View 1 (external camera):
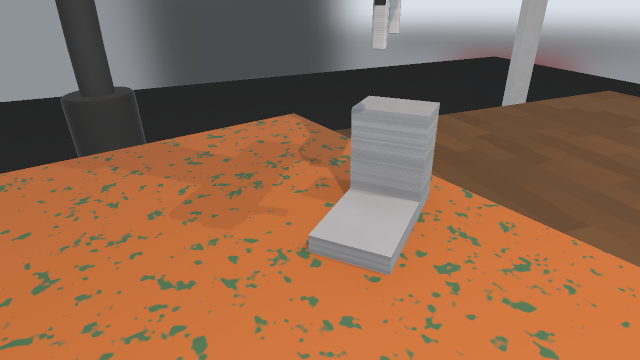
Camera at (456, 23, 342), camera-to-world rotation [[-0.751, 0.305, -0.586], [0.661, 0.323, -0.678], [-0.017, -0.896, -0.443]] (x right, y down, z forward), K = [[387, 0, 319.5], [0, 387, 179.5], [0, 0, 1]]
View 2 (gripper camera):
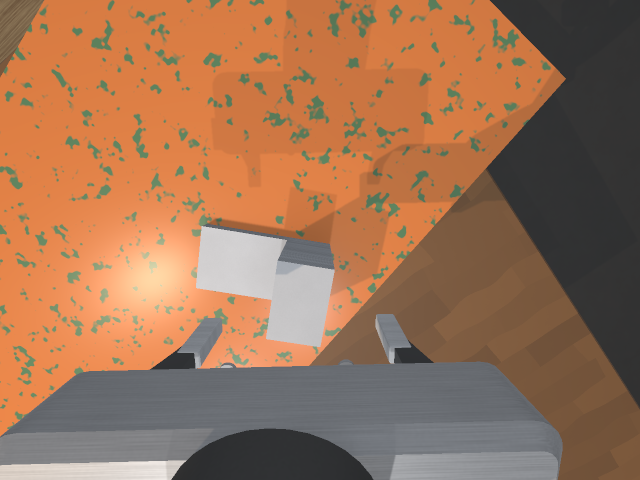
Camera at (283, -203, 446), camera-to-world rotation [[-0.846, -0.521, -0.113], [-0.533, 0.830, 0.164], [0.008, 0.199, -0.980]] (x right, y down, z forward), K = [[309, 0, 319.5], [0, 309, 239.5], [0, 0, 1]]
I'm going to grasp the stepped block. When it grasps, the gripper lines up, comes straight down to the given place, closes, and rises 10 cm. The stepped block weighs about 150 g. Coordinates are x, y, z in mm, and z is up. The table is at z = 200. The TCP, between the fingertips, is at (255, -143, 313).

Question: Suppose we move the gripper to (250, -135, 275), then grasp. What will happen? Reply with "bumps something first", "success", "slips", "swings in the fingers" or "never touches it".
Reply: never touches it

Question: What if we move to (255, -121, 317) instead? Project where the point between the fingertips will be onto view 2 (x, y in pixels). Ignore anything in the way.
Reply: (274, 363)

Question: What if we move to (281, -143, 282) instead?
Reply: (260, 273)

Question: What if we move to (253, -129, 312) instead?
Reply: (287, 346)

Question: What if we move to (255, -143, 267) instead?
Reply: (303, 288)
